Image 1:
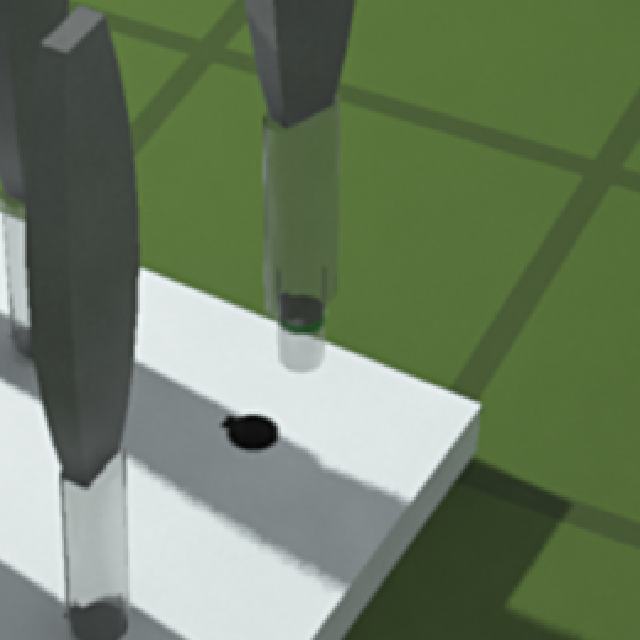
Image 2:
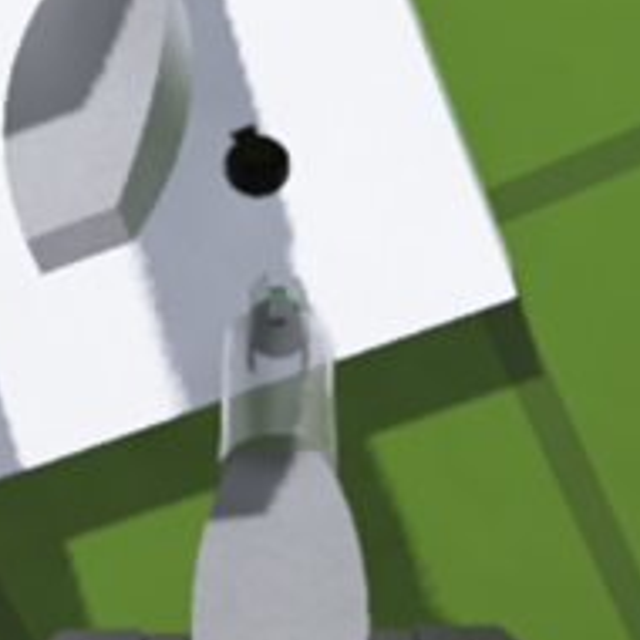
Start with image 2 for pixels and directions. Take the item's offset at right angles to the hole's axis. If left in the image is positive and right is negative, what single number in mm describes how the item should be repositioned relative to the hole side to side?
+1.3 mm
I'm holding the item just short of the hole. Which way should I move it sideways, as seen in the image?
Left.
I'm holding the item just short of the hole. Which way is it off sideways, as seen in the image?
Right.
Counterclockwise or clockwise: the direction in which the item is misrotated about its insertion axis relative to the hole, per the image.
clockwise
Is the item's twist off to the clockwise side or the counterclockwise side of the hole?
clockwise
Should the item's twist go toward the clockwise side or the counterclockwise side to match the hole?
counterclockwise
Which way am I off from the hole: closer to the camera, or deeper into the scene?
Deeper into the scene.
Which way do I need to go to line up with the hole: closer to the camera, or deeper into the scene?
Closer to the camera.
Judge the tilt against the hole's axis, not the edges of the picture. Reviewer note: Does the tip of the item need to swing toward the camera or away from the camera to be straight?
The tip needs to swing 3° toward the camera.
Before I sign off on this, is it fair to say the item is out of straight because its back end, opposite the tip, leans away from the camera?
No
